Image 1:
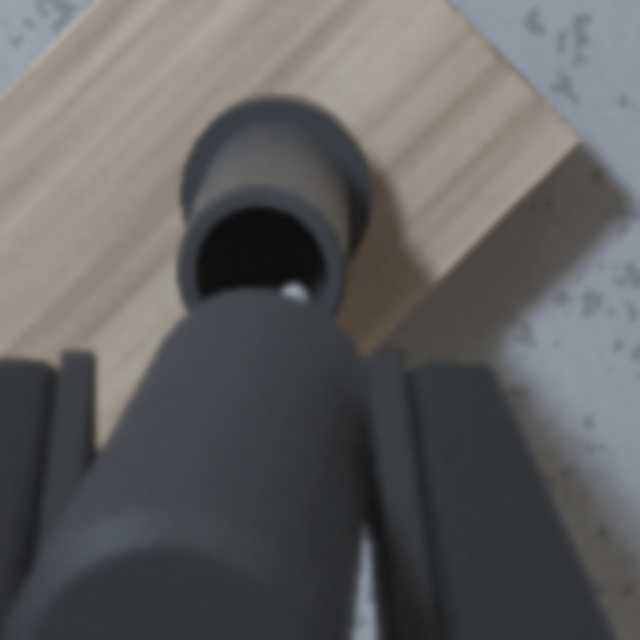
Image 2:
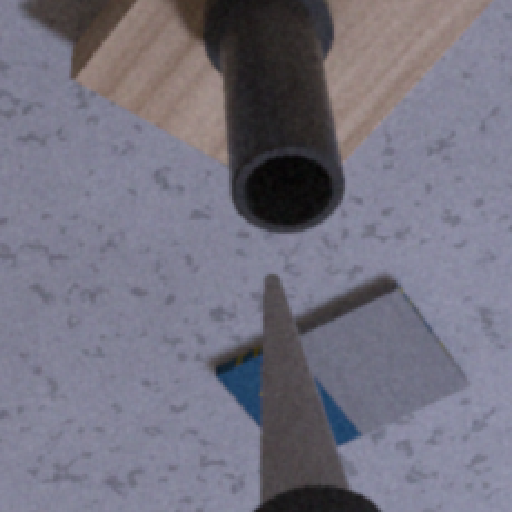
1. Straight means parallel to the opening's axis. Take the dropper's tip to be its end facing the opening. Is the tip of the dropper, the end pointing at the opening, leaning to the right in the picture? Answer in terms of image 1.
Yes

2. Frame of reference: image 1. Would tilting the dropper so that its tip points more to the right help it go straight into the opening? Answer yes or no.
no

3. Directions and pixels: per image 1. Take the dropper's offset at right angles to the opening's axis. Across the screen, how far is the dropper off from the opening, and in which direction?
2.8 mm to the right

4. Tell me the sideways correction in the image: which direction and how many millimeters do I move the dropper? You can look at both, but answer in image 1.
Left, 2.8 mm

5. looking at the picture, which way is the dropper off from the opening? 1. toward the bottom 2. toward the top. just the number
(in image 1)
2

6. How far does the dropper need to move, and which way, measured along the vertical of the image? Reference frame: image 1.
0.9 mm toward the bottom

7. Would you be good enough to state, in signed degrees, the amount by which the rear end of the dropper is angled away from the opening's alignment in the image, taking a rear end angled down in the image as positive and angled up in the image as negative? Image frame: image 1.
-2°

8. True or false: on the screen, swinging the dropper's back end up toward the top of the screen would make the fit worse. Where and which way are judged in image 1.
True
